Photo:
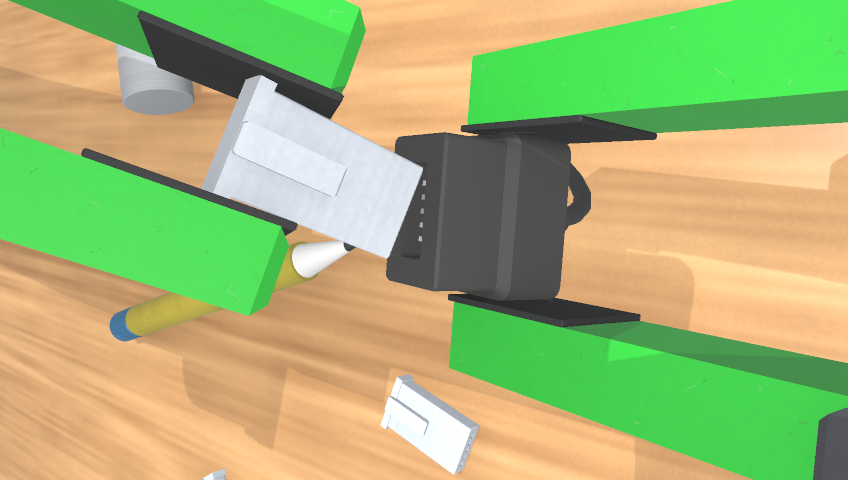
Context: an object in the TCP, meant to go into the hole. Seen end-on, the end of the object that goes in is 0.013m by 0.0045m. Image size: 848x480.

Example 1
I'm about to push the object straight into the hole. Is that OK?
No. Tilt the object's tail end 17° toward the bottom of the picture, pivoting on its tip. Roll it 6° anticlockwise, as seen from its tail end. Move the object 2.8 mm further from the camera. Then slide it straight in.

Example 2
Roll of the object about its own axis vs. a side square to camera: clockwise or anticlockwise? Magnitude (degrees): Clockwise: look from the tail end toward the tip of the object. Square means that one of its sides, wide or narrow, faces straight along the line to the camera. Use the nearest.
anticlockwise, 5°

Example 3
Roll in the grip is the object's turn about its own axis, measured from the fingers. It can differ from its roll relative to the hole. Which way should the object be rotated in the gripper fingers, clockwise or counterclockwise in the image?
Counterclockwise

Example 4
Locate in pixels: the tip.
(398, 211)

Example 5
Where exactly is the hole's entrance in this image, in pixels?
(413, 210)

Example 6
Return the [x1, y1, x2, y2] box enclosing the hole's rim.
[400, 161, 427, 260]

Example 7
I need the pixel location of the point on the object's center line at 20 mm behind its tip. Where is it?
(265, 151)

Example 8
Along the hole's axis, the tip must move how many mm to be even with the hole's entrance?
4.3 mm

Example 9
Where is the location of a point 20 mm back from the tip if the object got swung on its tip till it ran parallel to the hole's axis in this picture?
(254, 201)

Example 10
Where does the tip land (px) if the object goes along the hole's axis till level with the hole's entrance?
(424, 213)
